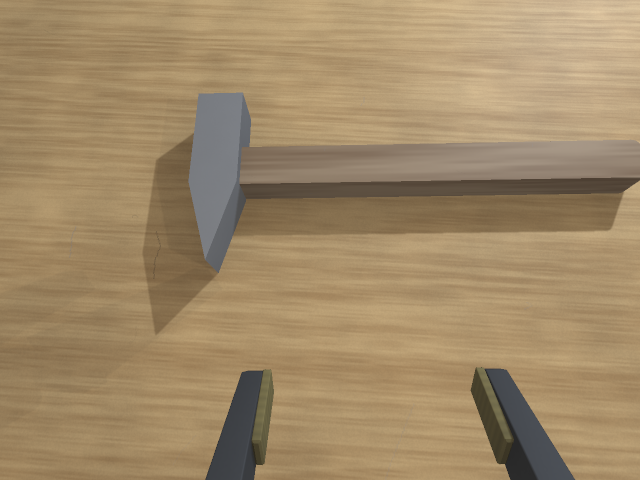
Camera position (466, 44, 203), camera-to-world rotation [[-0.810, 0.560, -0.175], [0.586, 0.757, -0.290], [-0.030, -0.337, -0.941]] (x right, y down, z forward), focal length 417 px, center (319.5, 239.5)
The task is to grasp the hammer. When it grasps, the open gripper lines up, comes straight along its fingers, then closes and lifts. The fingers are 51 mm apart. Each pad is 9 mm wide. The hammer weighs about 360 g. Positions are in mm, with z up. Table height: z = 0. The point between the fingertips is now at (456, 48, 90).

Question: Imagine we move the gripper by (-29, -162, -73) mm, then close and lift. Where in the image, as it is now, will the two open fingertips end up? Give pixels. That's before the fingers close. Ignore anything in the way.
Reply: (172, 97) and (264, 95)

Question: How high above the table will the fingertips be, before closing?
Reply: 17 mm

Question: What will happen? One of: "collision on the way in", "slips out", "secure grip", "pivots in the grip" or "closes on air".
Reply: secure grip

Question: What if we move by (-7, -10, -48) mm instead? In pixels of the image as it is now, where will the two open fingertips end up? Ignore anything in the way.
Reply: (290, 347) and (426, 346)

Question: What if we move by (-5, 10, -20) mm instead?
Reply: (315, 400) and (488, 399)

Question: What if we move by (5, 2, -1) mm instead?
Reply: (261, 397) and (462, 396)

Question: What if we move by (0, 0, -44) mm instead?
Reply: (289, 382) and (433, 381)

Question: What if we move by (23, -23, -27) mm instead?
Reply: (185, 366) and (342, 364)

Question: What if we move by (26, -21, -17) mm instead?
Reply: (169, 373) and (339, 372)

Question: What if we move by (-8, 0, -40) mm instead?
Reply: (306, 369) and (452, 367)

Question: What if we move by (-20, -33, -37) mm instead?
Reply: (281, 273) and (419, 271)
